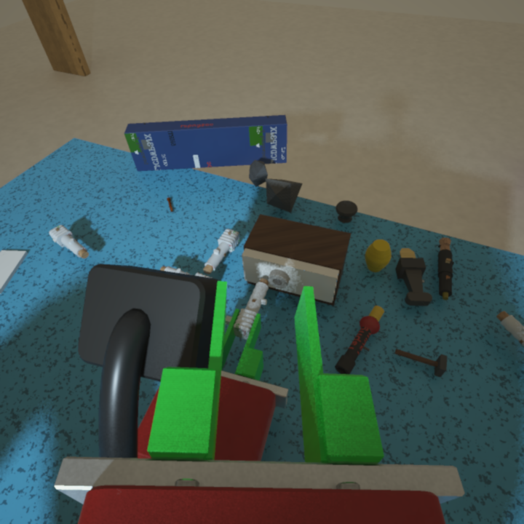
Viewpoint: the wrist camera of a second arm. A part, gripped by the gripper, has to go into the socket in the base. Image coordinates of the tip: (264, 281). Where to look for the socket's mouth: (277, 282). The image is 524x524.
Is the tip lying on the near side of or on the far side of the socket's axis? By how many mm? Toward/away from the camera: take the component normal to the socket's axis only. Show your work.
Tip at (264, 281), socket at (277, 282)
Gap along the axis ≈ 0.9 mm
Pushed straight in, it lands at (264, 280)
Its miss has a component of 3.4 px to the far side
Scale that way ≈ 0.68 px/mm
Offset = 3.4 / 0.68 = 5.0 mm
Answer: 5.0 mm to the far side

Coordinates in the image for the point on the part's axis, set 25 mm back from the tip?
(254, 304)

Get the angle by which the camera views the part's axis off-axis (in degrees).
55

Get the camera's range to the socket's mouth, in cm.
29.7 cm

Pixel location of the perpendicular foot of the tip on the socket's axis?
(277, 282)
